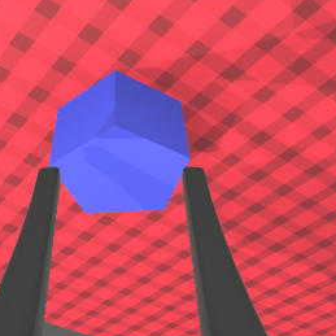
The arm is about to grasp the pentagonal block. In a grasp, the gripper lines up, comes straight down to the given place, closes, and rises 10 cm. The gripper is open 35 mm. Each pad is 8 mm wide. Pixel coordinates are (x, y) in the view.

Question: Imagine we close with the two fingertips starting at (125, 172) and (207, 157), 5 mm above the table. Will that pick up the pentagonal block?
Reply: No
